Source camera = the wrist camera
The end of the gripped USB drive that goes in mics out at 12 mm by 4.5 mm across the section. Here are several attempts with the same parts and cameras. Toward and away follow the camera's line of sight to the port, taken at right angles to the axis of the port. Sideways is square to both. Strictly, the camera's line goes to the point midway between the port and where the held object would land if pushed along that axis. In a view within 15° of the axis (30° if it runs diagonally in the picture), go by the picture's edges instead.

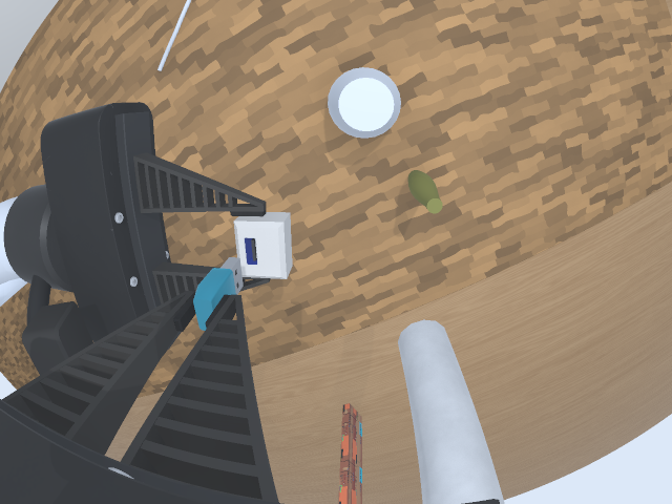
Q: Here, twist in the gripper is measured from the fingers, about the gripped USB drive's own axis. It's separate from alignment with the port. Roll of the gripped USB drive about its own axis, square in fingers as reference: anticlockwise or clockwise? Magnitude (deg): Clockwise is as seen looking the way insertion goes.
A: 0°
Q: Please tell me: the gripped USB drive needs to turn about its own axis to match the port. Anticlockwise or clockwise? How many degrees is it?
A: 0°
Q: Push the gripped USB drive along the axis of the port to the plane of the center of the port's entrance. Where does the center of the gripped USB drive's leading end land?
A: (251, 251)

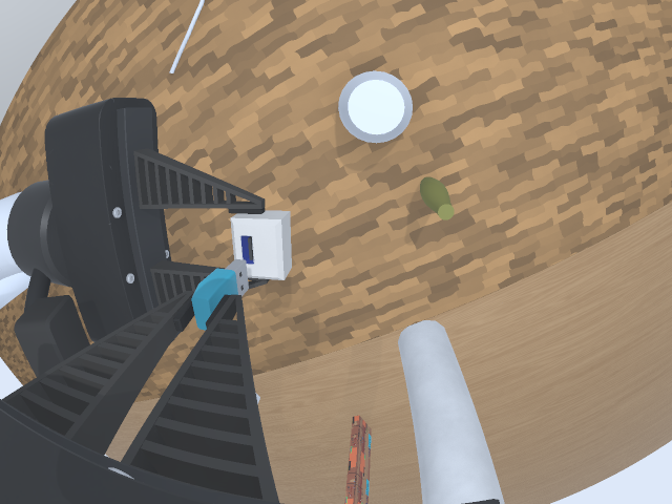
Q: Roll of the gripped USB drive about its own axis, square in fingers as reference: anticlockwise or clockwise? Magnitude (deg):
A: 0°
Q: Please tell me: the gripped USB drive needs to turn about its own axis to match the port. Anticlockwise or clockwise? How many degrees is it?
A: 0°
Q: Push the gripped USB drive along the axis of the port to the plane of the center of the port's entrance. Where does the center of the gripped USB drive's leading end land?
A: (254, 259)

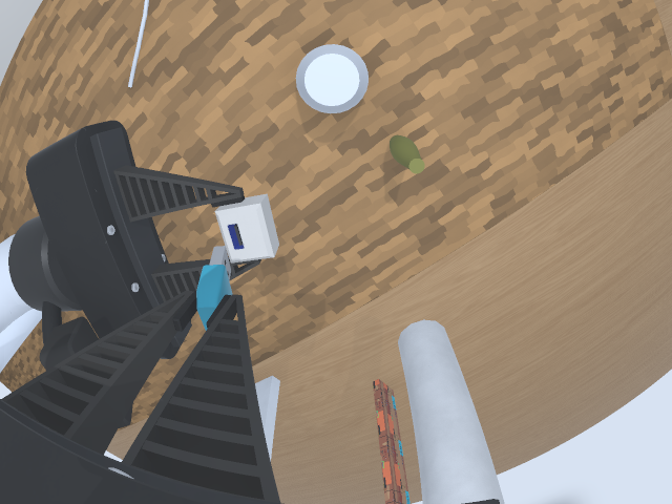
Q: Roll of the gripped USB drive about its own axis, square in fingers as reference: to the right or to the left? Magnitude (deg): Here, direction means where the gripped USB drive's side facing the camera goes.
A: right, 1°
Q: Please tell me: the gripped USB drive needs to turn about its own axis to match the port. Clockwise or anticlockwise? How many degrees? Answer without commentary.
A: anticlockwise, 9°
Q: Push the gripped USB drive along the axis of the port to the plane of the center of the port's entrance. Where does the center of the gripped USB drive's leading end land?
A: (241, 230)

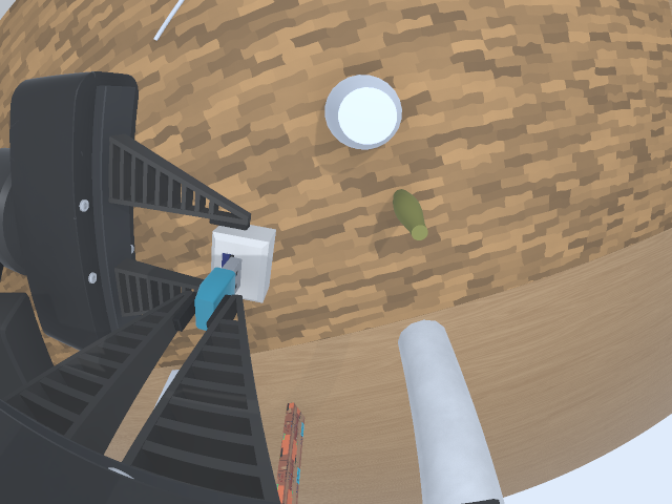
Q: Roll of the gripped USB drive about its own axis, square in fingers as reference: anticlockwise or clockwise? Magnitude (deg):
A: clockwise, 10°
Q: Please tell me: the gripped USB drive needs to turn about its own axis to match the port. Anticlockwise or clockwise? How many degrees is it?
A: 0°
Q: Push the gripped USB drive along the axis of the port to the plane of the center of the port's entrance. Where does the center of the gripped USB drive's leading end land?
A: (235, 271)

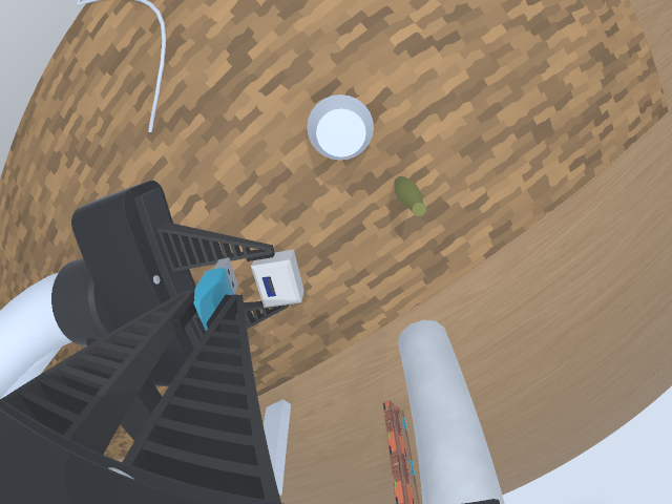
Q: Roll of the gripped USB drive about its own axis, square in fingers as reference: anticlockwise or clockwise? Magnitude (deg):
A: anticlockwise, 11°
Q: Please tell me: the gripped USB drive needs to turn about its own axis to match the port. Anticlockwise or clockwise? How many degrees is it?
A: anticlockwise, 1°
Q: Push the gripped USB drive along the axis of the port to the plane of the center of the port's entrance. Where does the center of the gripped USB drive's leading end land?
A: (257, 232)

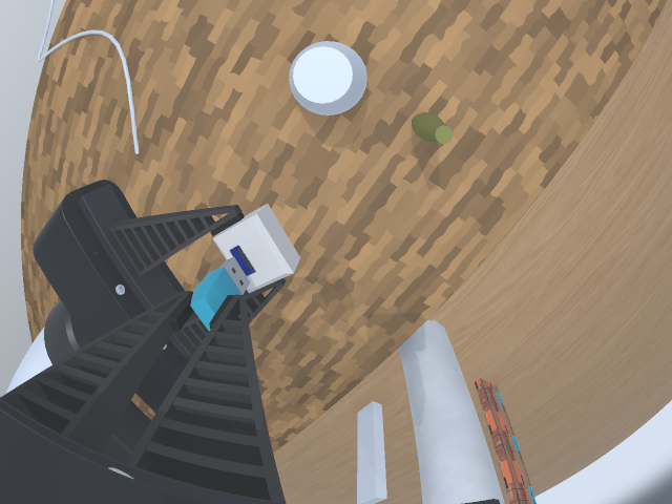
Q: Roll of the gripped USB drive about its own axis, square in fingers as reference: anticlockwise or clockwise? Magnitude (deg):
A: anticlockwise, 27°
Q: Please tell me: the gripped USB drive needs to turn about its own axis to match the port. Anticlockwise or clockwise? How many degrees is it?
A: anticlockwise, 2°
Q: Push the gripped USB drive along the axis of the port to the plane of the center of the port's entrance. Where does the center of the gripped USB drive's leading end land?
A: (241, 267)

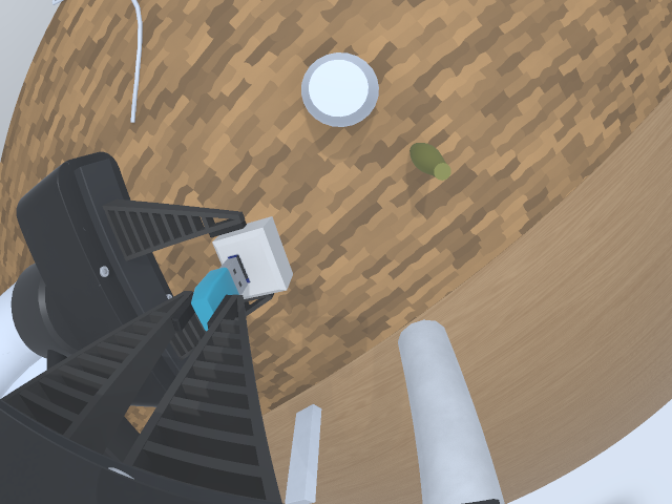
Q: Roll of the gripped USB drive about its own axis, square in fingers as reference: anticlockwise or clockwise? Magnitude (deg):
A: anticlockwise, 17°
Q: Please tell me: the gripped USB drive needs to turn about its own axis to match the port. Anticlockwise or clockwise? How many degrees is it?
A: 0°
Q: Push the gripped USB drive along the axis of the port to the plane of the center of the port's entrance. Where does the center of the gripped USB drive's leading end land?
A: (238, 269)

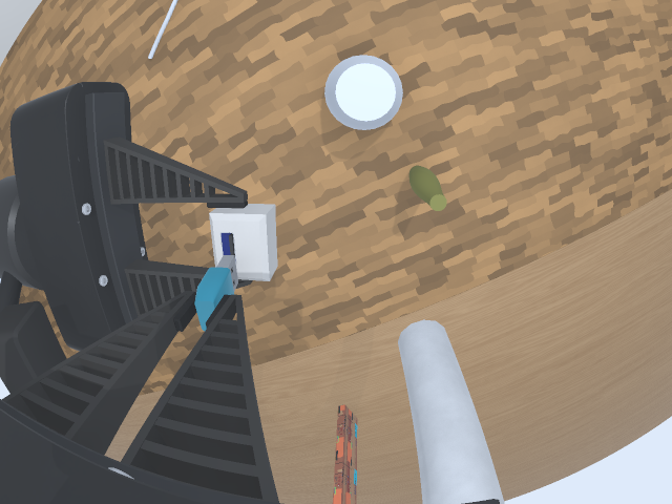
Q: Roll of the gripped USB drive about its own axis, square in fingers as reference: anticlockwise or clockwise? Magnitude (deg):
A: 0°
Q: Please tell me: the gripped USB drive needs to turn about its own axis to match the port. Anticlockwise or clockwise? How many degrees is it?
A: clockwise, 1°
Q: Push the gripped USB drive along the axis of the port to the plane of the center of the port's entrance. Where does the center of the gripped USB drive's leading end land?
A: (231, 268)
